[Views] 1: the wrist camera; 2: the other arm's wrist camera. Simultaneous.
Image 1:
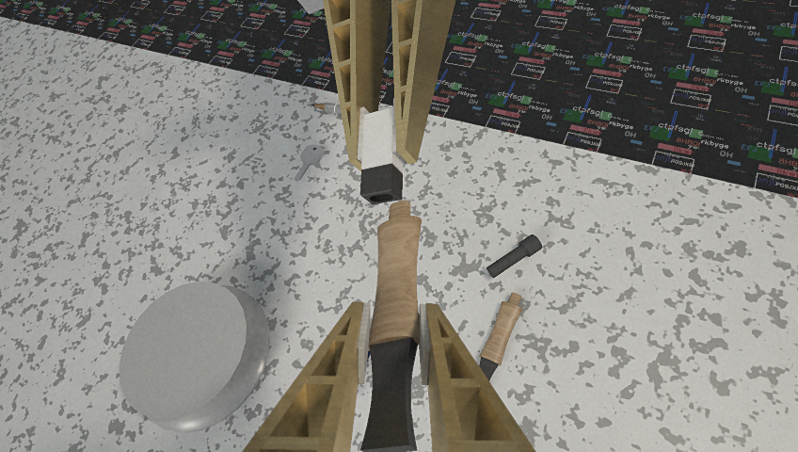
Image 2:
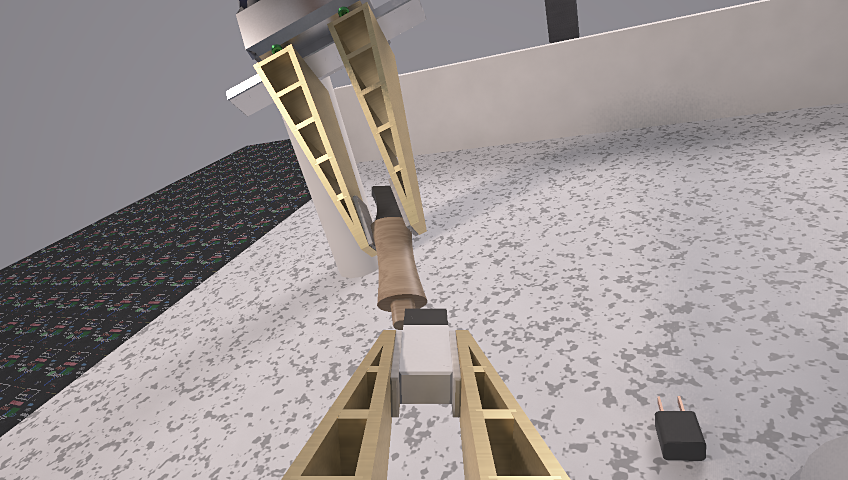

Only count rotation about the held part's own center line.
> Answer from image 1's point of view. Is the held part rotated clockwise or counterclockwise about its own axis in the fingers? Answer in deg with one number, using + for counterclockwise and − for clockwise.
26.6
